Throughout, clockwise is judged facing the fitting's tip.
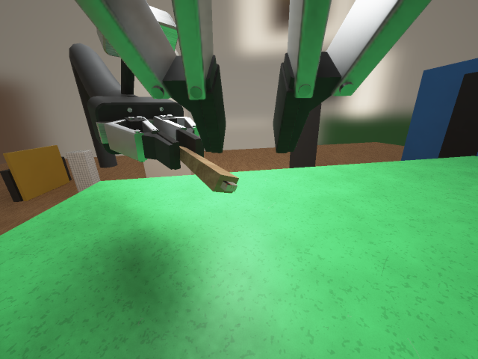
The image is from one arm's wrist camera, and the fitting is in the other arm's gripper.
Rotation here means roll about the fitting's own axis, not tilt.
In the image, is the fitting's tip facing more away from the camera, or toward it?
Toward
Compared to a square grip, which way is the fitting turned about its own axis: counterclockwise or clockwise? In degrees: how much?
24° clockwise
